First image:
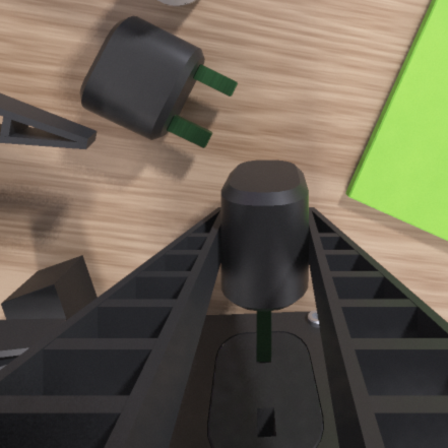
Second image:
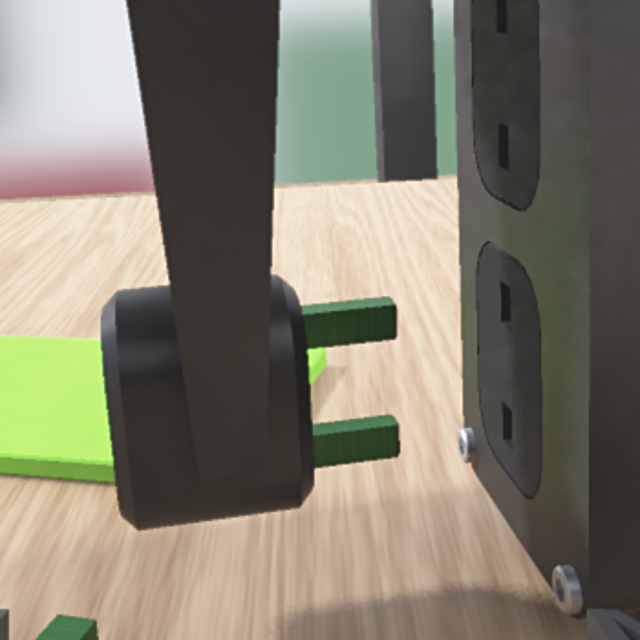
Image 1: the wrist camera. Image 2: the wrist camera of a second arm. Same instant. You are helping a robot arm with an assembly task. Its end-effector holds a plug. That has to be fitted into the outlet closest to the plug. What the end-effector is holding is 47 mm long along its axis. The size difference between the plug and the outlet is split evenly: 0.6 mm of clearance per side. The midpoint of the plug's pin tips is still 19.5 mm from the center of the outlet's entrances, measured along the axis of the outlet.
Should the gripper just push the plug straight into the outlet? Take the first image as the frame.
No. Twist the plug 5 degrees counterclockwise, as seen from its rear end. Then push it straight in.
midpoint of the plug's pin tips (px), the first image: (265, 322)
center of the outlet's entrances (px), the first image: (264, 383)
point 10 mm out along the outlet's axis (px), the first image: (265, 352)
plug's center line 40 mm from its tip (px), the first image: (265, 196)
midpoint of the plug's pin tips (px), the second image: (396, 377)
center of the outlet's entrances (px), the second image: (506, 366)
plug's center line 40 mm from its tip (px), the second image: (158, 406)
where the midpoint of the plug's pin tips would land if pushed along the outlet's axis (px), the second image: (506, 365)
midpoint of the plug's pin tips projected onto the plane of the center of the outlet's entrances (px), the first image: (264, 384)
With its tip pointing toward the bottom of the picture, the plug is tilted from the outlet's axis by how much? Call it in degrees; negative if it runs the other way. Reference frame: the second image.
-1
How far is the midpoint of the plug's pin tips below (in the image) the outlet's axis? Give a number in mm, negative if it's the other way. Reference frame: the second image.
0
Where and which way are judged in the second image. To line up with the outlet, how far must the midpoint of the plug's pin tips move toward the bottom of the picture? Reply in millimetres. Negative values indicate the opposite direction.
0
